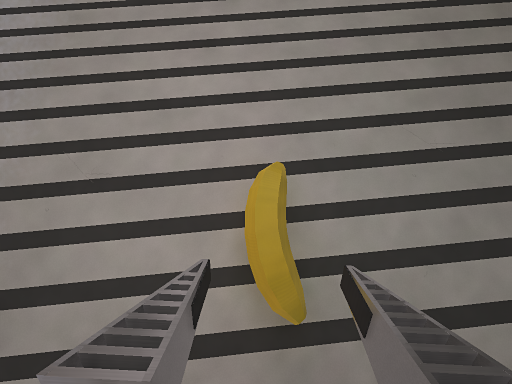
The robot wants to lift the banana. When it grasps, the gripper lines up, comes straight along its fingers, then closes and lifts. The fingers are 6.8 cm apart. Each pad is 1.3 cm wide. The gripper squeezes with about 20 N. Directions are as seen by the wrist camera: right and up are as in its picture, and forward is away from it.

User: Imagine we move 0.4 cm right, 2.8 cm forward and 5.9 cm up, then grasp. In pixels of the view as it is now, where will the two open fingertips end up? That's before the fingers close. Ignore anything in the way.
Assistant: (226, 163) and (330, 167)

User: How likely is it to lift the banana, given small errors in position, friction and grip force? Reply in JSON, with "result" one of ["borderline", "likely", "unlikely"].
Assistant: {"result": "unlikely"}

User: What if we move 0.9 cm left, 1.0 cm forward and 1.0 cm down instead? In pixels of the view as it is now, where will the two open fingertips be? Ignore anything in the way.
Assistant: (199, 280) and (319, 286)

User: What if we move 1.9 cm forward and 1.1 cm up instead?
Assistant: (217, 238) and (328, 243)

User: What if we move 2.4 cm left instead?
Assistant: (165, 269) and (296, 275)

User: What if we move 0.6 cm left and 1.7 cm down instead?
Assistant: (198, 301) and (329, 308)
